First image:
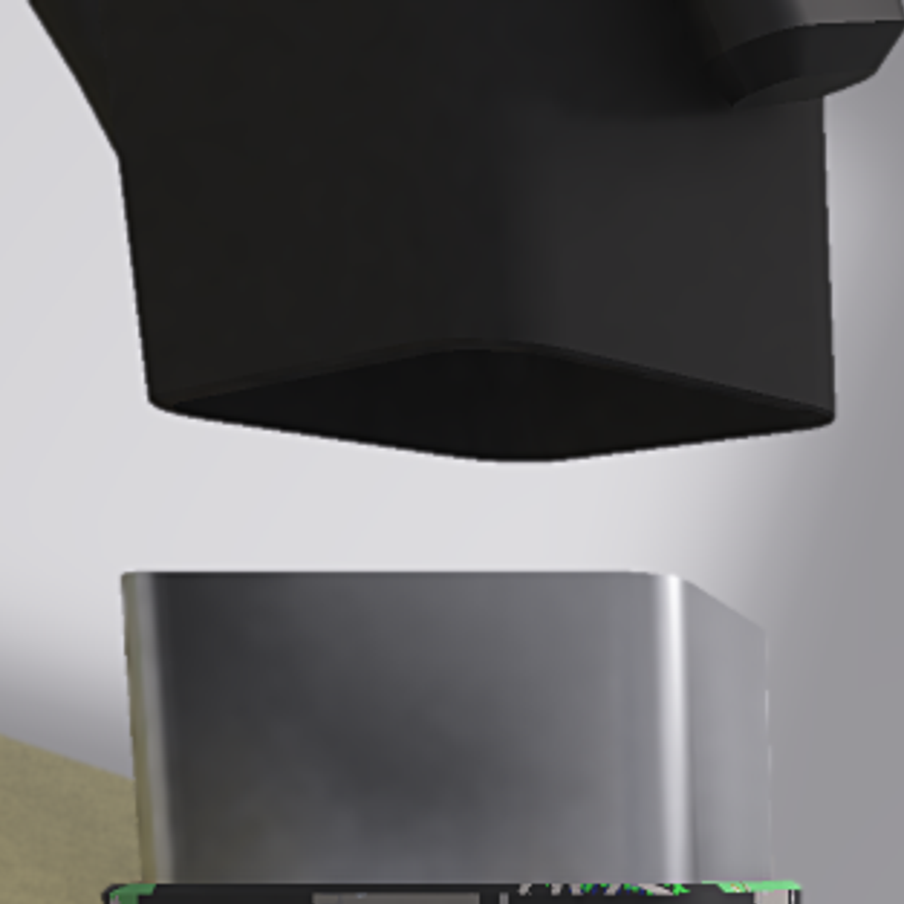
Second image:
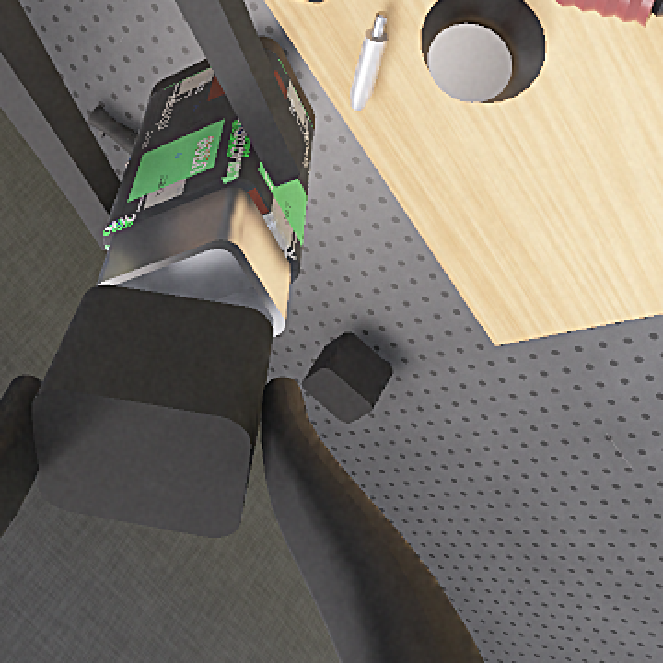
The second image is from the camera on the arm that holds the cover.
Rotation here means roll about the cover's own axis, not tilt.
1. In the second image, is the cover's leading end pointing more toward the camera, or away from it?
Away
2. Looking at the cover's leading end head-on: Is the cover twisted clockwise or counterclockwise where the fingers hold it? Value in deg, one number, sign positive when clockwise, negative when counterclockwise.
-4
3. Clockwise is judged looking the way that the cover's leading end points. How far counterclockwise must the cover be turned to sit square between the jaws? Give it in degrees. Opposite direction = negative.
4
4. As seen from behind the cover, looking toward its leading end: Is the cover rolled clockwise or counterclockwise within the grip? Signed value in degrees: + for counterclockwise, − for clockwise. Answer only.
-4
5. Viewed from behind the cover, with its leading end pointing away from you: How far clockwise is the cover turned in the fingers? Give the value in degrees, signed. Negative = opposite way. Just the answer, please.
4
